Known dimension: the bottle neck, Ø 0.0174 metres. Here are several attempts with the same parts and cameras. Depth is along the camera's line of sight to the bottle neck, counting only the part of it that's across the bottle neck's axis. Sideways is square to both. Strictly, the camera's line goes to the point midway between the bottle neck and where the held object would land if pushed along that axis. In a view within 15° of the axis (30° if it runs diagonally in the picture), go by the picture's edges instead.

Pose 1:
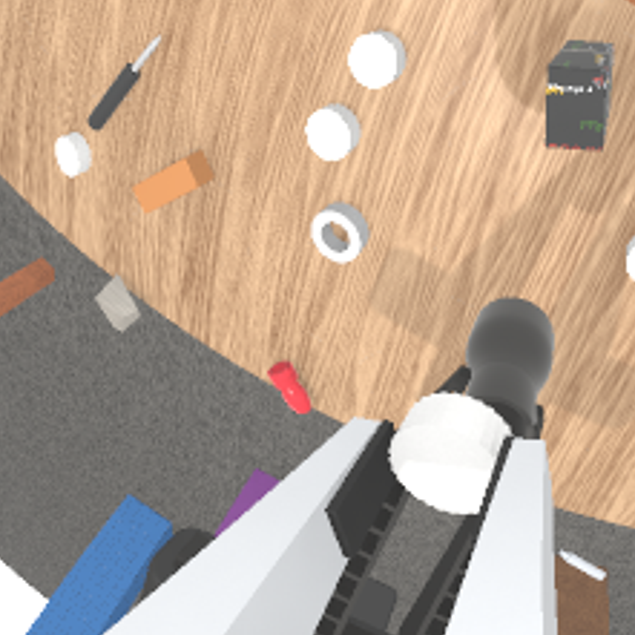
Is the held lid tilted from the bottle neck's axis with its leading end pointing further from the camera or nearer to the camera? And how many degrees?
nearer, 10°
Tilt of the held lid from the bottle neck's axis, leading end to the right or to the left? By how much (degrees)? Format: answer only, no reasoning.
right, 6°
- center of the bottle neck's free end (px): [495, 429]

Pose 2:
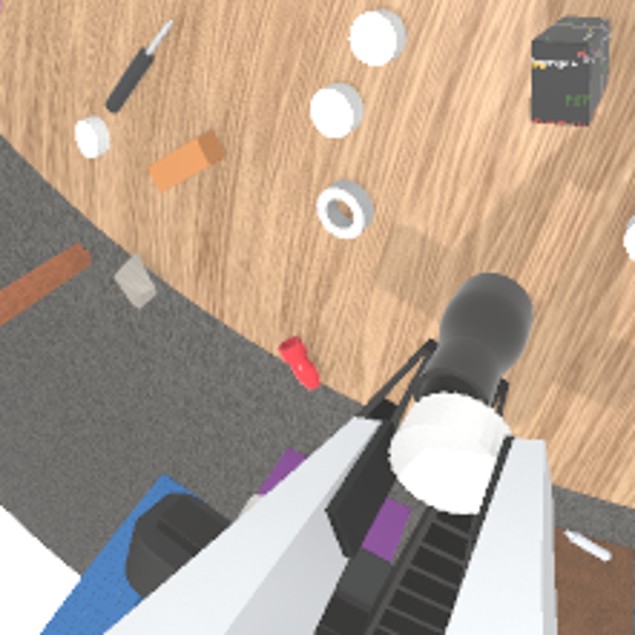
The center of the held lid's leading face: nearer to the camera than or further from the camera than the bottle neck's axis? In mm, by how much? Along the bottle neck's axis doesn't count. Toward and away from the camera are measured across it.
further, 1.9 mm
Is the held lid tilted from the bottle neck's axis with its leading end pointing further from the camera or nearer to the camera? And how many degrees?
nearer, 7°
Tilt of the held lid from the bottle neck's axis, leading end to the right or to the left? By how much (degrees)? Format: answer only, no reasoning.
right, 2°
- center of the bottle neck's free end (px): [450, 402]
